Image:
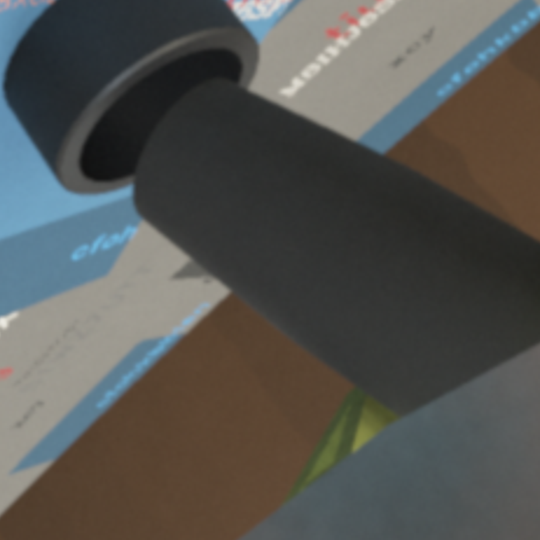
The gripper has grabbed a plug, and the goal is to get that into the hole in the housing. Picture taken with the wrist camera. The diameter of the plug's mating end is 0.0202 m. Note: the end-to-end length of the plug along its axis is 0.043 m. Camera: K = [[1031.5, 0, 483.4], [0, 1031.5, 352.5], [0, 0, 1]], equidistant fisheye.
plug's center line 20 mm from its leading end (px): (342, 249)

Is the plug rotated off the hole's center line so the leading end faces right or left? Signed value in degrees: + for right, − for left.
-18

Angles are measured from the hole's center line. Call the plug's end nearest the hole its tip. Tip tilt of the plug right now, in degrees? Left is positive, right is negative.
+18°
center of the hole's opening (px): (162, 117)
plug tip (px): (188, 151)
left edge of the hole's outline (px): (84, 177)
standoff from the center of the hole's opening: 0.0050 m
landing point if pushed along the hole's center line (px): (162, 116)

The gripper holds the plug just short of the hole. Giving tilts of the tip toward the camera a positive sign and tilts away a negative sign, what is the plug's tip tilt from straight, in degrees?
-7°
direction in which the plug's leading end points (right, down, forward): [-0.84, -0.53, 0.14]
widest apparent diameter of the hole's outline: 197 px
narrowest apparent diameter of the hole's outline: 80 px
